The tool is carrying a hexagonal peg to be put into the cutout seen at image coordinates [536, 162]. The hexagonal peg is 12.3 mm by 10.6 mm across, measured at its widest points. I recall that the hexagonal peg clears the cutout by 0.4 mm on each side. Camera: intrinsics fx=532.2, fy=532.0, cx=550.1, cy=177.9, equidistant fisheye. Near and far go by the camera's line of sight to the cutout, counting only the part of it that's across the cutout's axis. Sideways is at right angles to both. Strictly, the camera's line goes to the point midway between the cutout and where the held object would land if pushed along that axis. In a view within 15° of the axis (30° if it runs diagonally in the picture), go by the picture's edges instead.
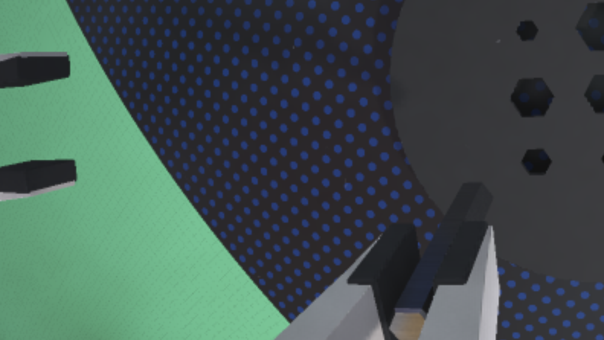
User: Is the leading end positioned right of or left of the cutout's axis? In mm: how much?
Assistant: Left, 16 mm
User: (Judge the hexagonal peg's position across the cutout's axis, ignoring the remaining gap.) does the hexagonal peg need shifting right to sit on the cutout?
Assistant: yes
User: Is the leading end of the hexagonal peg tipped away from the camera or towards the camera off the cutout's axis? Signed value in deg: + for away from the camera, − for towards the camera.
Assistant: -5
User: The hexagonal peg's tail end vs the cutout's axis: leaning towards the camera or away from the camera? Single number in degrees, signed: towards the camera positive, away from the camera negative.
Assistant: -5
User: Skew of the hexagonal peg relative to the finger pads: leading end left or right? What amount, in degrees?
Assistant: Right, 2°
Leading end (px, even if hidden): [475, 196]
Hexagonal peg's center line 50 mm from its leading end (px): [433, 284]
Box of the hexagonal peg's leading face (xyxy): [460, 183, 490, 209]
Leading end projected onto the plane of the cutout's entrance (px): [498, 151]
